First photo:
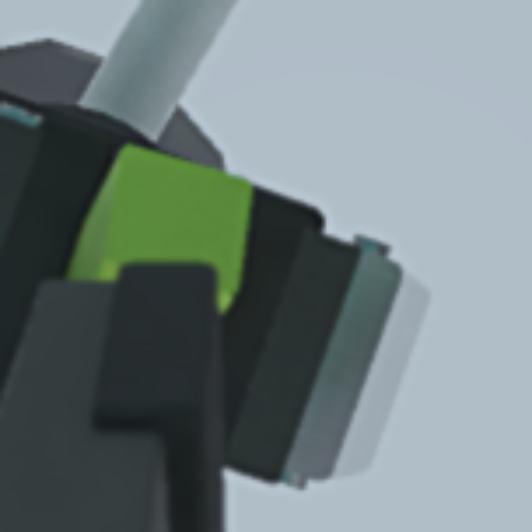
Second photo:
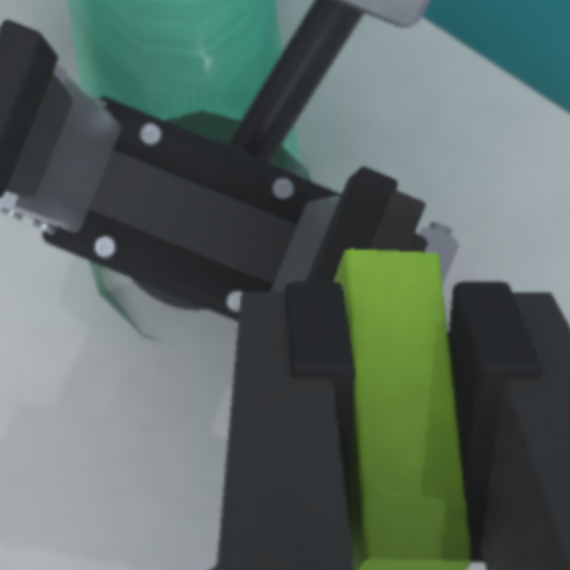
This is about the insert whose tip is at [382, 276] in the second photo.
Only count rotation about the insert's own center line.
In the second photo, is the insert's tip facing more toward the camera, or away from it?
Away
